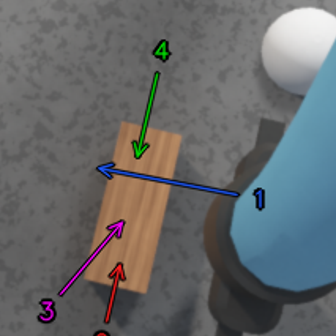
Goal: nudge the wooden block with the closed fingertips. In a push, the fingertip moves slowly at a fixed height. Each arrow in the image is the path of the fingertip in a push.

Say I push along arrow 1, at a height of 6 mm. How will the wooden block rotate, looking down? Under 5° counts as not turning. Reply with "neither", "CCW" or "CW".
CCW
